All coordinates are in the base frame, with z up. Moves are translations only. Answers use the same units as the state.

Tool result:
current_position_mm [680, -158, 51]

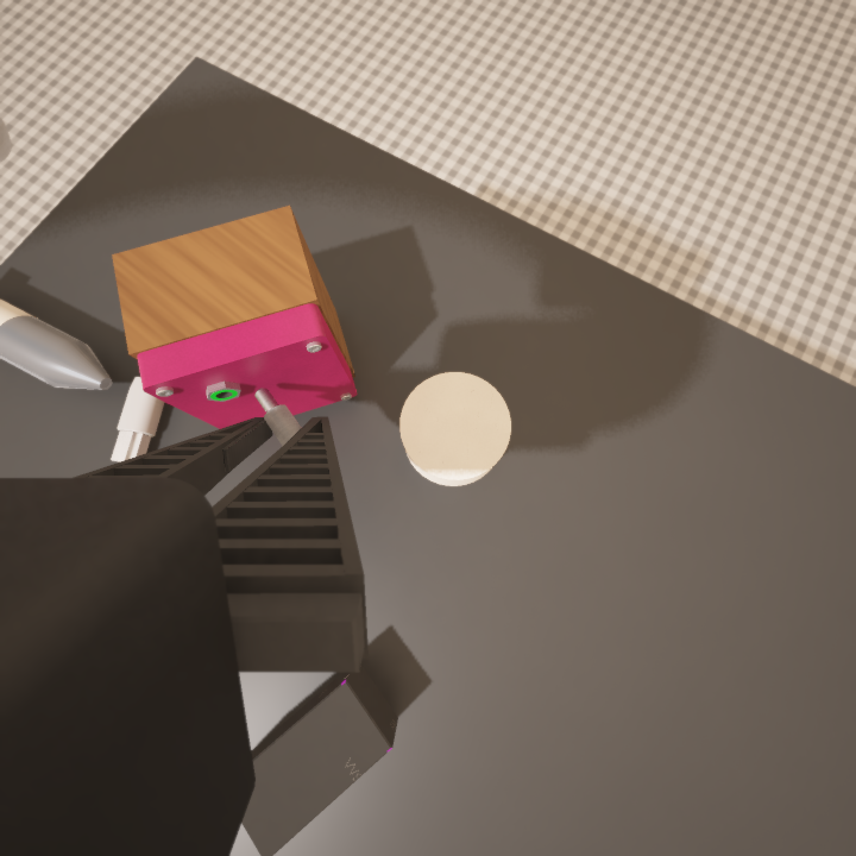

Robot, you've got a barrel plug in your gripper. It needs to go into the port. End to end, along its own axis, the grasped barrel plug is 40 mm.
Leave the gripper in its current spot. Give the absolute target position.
[680, -158, 51]
